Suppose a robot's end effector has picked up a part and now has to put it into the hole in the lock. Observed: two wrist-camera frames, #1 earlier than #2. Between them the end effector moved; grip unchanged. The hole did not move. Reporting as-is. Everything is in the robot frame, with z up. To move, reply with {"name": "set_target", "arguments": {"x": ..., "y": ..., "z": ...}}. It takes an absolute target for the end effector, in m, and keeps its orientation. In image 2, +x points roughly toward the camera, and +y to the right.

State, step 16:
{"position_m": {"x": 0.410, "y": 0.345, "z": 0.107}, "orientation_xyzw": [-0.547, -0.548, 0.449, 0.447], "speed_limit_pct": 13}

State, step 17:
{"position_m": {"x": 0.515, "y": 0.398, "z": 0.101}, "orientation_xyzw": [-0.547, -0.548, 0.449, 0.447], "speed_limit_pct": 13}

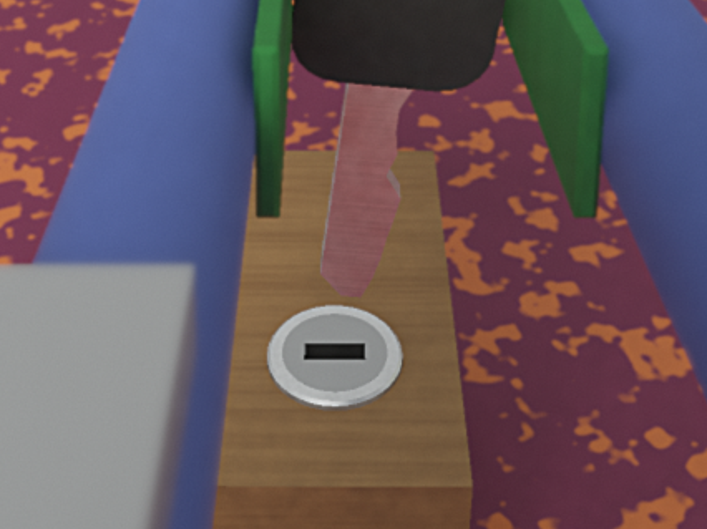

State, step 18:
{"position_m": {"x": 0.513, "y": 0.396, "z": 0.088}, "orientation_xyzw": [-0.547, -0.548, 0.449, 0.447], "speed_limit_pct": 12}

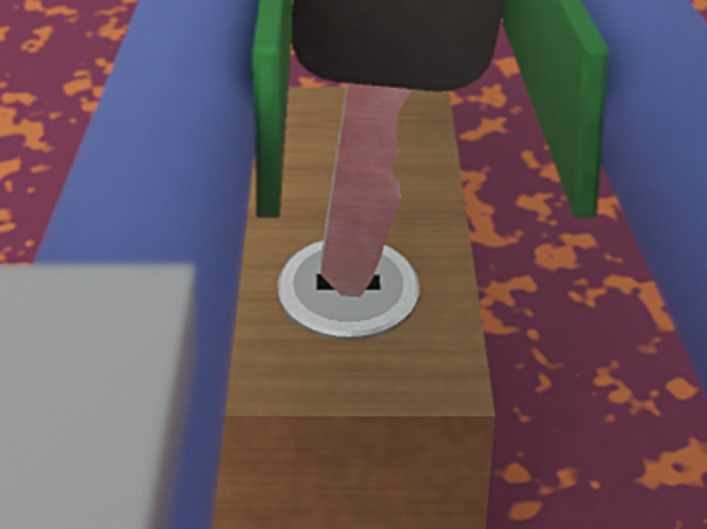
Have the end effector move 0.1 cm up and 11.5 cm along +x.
{"name": "set_target", "arguments": {"x": 0.628, "y": 0.396, "z": 0.089}}

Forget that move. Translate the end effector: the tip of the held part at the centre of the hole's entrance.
{"name": "set_target", "arguments": {"x": 0.504, "y": 0.396, "z": 0.081}}
